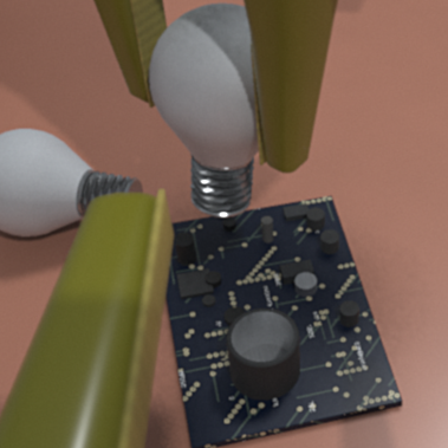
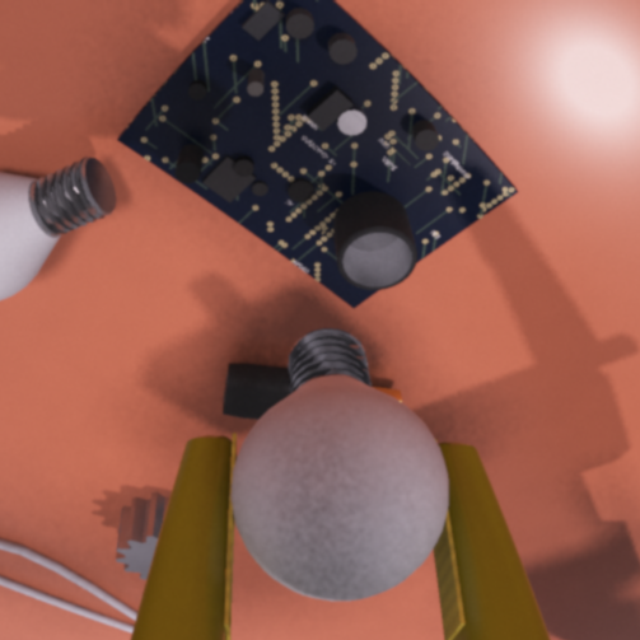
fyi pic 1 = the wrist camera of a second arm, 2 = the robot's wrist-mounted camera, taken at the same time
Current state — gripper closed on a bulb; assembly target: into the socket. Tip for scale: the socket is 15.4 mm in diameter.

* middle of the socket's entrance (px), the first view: [262, 336]
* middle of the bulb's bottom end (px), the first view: [221, 200]
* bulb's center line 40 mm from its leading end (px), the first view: [226, 43]
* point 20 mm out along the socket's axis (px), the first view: [258, 284]
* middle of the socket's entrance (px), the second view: [377, 260]
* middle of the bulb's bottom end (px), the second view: [327, 358]
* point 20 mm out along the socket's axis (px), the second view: [388, 320]
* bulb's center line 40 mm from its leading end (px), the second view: [344, 537]
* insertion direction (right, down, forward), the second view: [-0.02, -0.81, 0.58]
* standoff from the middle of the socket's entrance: 36 mm
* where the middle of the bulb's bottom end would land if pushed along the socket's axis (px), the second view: [318, 239]
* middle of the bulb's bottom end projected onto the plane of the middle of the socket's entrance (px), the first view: [232, 298]
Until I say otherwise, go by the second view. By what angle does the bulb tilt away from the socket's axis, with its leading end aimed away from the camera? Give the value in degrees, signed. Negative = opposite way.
10
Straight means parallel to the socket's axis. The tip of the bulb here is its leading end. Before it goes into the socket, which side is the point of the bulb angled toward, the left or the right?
It's angled toward the left.
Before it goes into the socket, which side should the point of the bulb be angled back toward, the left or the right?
It should be angled back toward the right.
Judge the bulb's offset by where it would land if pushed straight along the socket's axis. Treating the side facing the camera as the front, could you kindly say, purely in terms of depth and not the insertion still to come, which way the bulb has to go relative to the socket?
Toward the back
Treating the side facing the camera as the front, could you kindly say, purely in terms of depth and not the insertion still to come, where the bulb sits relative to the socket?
In front of it
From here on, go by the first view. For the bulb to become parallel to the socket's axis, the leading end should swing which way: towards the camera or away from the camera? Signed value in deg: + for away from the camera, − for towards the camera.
8
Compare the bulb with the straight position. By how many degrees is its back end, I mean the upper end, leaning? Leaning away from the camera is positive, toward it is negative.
+8°
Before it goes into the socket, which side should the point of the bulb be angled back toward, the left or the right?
It should be angled back toward the right.
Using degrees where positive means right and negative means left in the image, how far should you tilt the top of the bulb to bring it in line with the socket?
-6°
